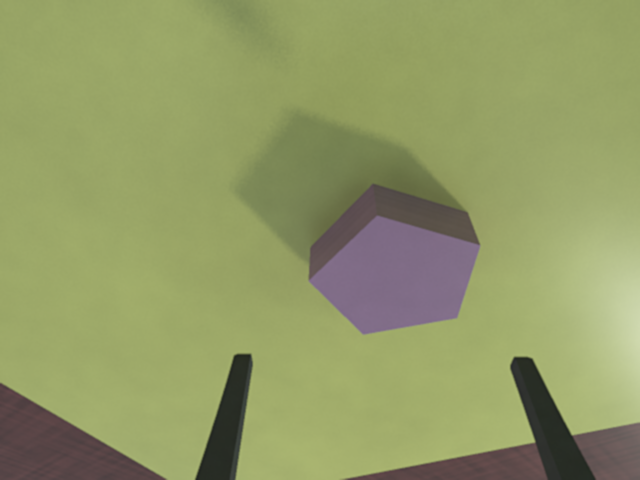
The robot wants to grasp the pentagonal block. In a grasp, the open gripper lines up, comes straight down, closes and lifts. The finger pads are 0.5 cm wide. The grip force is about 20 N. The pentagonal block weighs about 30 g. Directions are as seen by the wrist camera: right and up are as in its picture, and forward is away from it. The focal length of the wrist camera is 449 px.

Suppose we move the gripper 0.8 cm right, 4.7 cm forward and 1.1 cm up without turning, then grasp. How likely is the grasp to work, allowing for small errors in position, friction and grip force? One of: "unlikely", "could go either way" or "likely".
could go either way
